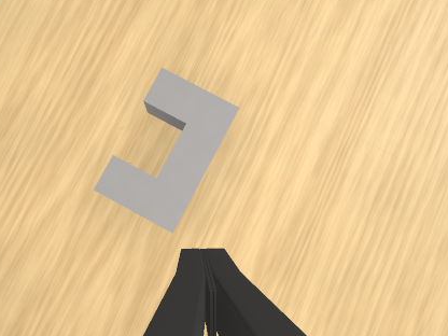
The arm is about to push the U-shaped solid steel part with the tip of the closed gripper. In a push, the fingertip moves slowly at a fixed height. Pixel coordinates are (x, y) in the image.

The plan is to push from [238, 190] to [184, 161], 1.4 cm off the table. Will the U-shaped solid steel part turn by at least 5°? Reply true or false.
false
